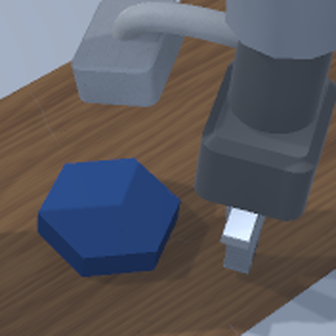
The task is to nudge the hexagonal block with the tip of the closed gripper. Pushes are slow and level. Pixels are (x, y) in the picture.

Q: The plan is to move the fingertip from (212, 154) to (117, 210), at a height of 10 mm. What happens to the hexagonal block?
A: It slides along with almost no turn.
